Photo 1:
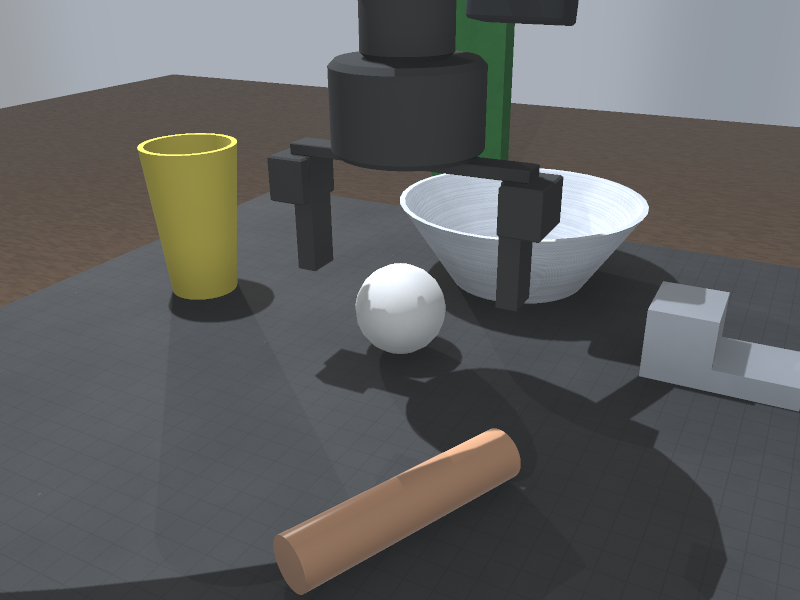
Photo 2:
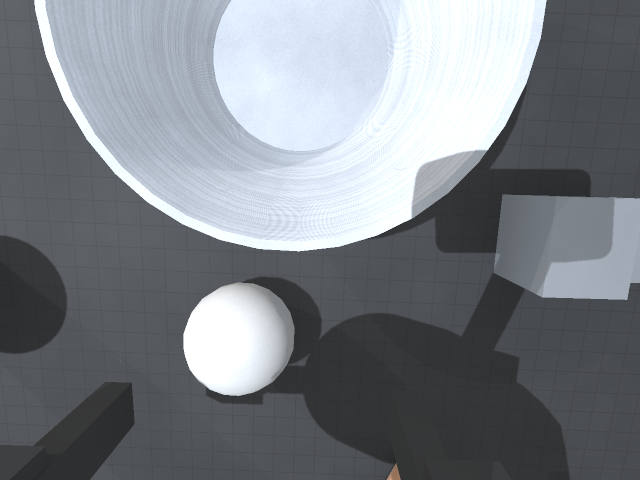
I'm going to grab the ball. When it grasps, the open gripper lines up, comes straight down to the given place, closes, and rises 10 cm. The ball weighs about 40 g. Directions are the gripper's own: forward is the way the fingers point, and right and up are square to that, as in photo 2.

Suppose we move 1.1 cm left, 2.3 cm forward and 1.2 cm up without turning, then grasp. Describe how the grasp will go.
It's held firmly, and lifts cleanly.

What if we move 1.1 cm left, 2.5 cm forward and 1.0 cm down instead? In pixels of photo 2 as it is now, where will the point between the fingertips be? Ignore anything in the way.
[248, 391]

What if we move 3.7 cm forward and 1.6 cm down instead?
[274, 387]

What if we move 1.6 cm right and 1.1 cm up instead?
[300, 383]

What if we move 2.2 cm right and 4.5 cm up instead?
[319, 302]
